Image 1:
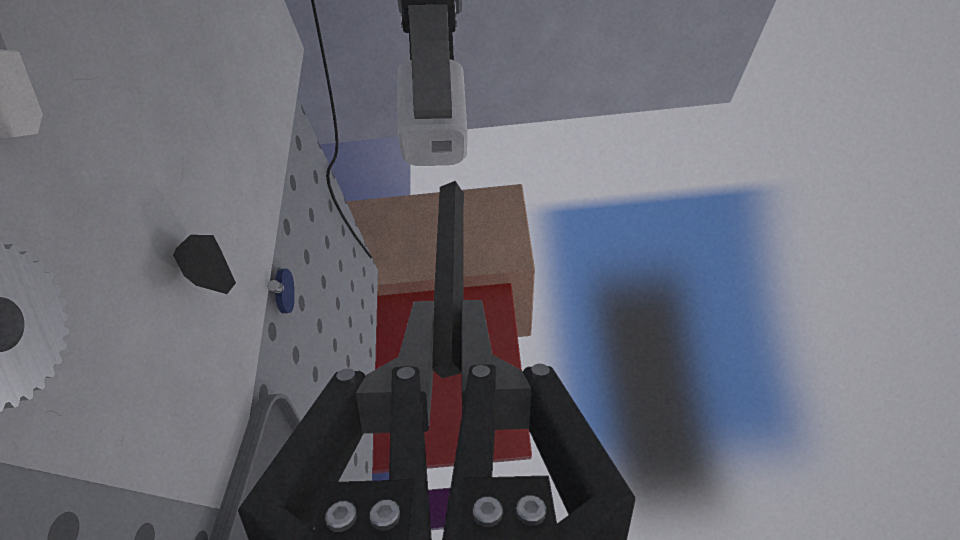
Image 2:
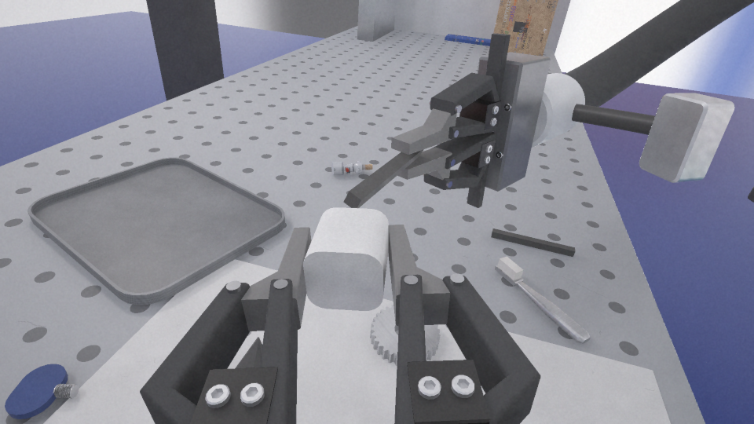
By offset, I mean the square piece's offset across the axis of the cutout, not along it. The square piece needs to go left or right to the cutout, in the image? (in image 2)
Right
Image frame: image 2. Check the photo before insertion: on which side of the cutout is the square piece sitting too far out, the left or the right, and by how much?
The left, 5.5 mm
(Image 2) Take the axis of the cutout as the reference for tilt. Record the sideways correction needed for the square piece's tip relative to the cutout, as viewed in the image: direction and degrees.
Right, 21°
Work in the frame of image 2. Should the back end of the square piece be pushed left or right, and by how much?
Left, 21°
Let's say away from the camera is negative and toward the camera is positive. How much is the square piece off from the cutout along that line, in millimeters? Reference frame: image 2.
+2.1 mm
